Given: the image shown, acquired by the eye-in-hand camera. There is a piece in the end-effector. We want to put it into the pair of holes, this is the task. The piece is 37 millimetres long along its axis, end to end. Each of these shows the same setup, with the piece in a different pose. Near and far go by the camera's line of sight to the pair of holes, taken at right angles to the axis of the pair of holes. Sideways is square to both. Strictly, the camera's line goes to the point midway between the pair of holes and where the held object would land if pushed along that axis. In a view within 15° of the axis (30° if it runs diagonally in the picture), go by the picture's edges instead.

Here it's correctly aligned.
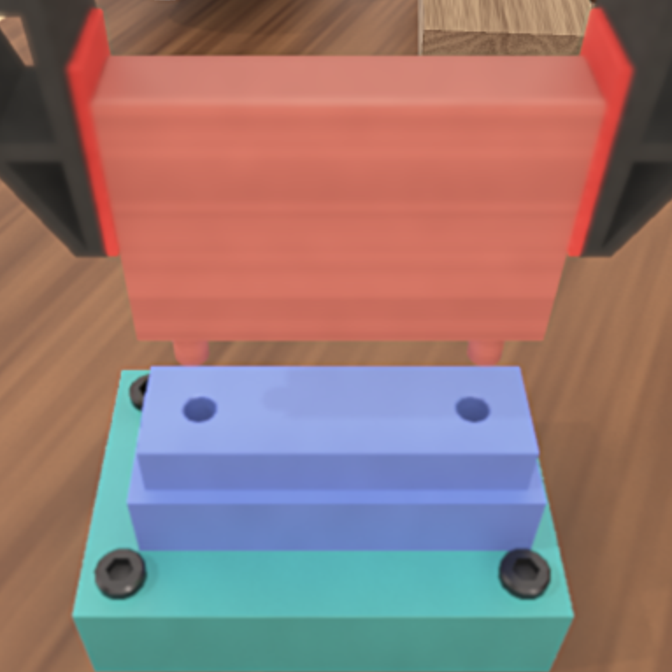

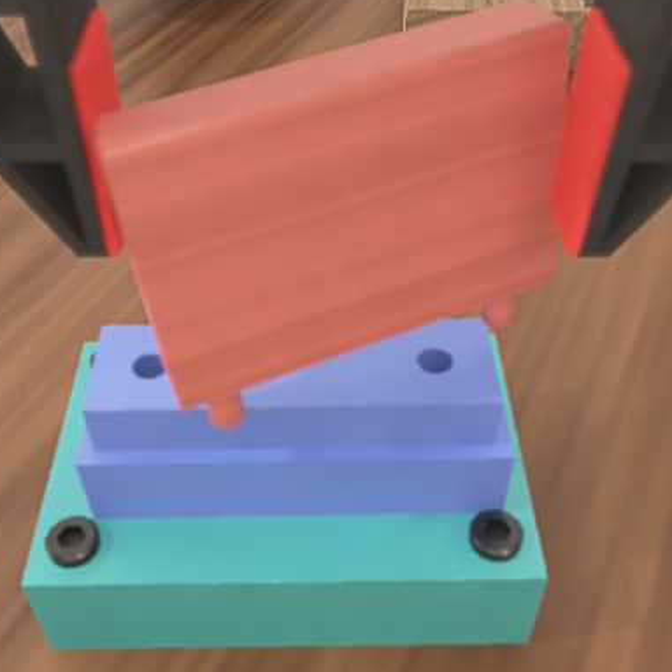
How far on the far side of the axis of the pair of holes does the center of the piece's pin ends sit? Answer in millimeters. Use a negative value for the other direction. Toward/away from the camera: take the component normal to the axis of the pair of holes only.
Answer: -3.0
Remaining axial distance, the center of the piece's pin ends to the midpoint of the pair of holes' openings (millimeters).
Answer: 2.0 mm

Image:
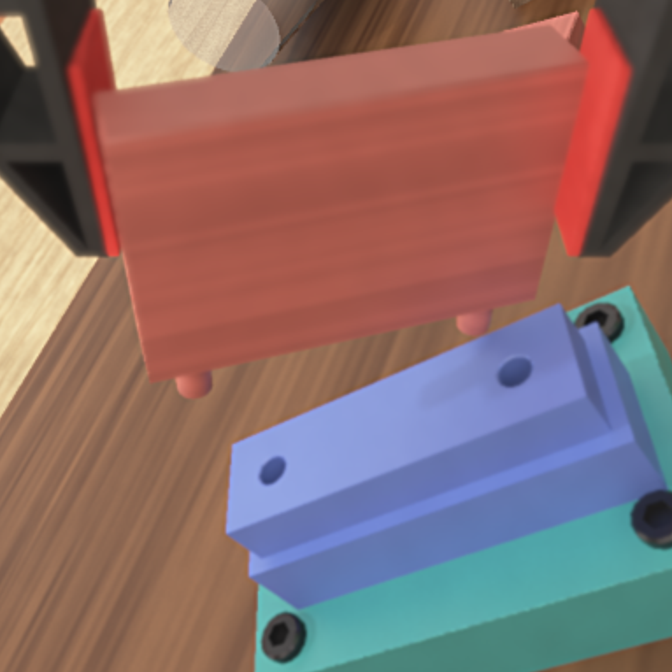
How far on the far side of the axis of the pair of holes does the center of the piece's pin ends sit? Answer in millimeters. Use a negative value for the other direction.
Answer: 2.9
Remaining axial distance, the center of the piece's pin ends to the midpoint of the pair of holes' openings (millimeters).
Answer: 10.3 mm

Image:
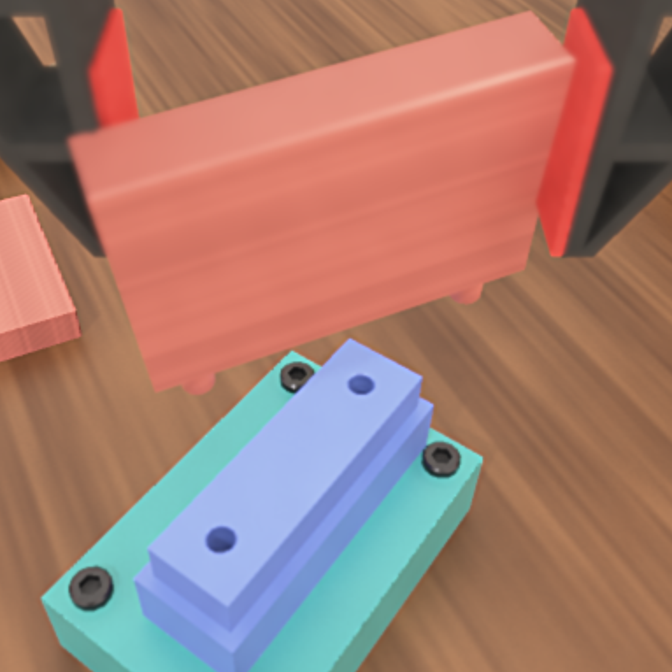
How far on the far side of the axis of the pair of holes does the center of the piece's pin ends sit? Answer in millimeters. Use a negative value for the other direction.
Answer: -3.4
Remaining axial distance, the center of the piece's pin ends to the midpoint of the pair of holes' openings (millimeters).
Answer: 29.6 mm

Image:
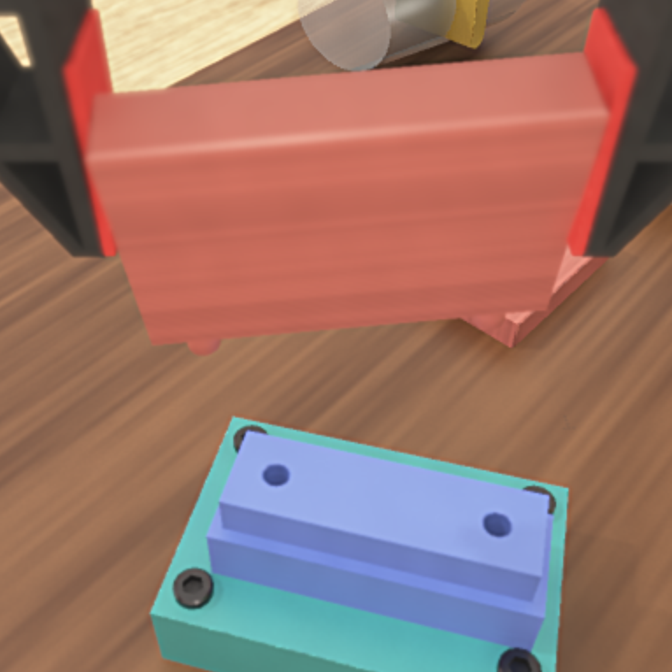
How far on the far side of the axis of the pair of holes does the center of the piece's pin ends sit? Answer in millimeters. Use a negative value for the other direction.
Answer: -2.0
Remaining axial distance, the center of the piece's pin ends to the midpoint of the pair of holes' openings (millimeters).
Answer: 38.0 mm

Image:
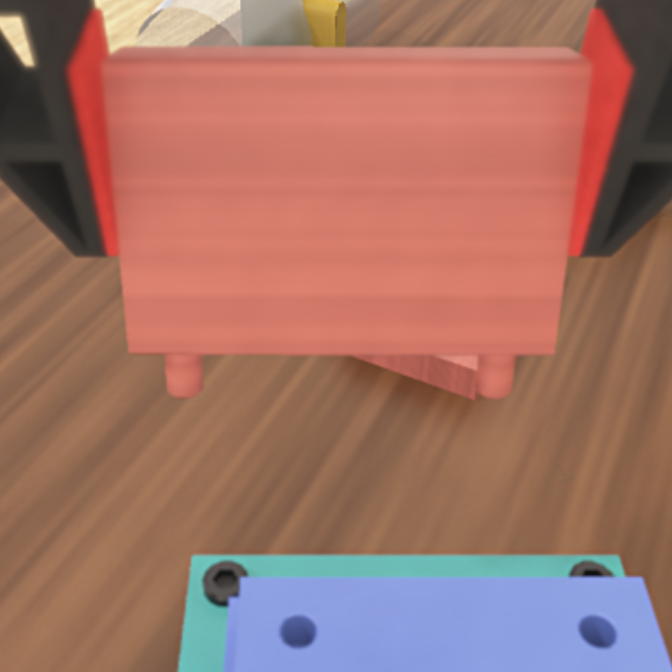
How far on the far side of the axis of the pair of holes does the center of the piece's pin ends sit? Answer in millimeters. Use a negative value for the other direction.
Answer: 13.9
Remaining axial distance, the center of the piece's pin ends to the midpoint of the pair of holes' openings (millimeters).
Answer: 22.7 mm

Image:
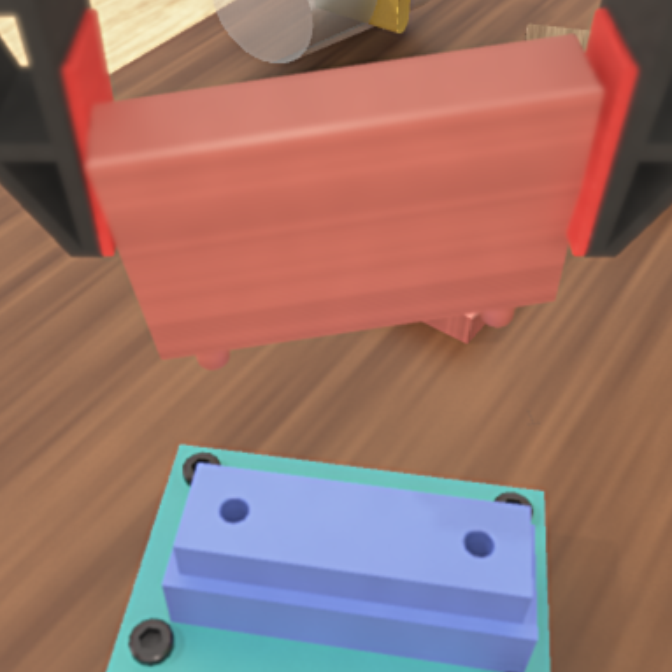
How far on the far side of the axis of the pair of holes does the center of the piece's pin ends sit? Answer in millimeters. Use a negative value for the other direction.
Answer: 7.2
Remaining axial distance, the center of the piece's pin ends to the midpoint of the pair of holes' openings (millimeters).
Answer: 30.7 mm

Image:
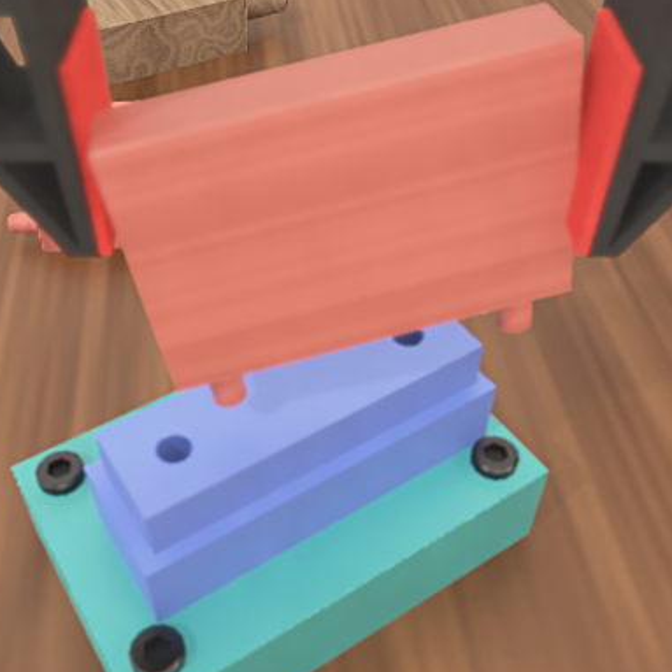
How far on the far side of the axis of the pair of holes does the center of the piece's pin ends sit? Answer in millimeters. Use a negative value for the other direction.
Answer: -1.9
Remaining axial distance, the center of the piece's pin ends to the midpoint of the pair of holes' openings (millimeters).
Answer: 7.4 mm
